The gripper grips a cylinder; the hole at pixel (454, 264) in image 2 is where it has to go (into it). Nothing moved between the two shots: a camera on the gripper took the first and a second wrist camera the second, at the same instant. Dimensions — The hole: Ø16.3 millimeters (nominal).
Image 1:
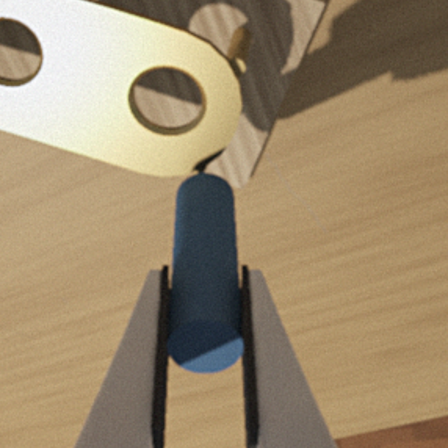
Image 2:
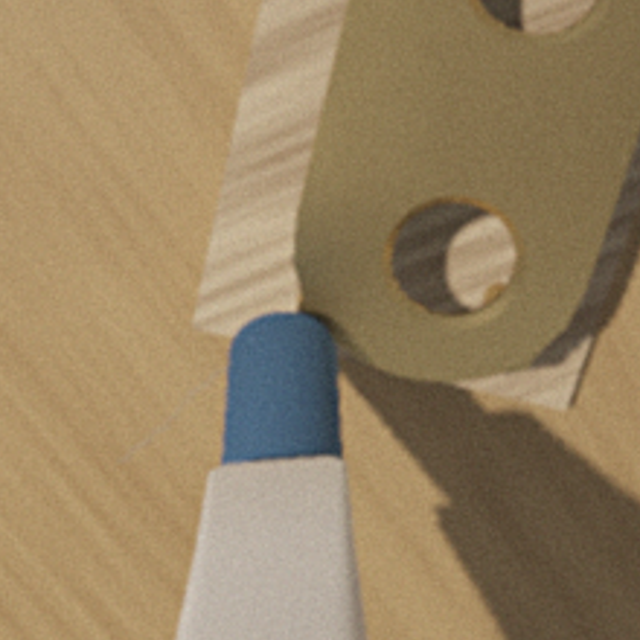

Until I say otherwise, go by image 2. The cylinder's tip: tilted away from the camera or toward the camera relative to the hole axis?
toward
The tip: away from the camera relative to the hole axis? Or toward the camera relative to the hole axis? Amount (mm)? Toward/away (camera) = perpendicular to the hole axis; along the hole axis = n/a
away, 10 mm
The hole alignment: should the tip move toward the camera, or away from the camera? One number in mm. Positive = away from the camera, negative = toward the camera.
-10
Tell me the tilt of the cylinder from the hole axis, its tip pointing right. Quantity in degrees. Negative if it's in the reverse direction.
-1
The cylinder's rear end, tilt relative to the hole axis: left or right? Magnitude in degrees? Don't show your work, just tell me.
right, 1 degree
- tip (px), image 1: (205, 197)
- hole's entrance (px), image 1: (166, 101)
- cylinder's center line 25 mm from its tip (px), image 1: (205, 261)
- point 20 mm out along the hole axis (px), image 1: (149, 143)
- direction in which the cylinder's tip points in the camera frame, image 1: [0.00, -0.68, 0.73]
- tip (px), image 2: (283, 357)
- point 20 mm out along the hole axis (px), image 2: (468, 326)
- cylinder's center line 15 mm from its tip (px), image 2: (282, 424)
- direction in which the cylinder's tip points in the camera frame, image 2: [0.00, -0.68, 0.73]
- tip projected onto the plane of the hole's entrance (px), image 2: (284, 341)
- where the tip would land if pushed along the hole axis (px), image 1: (207, 186)
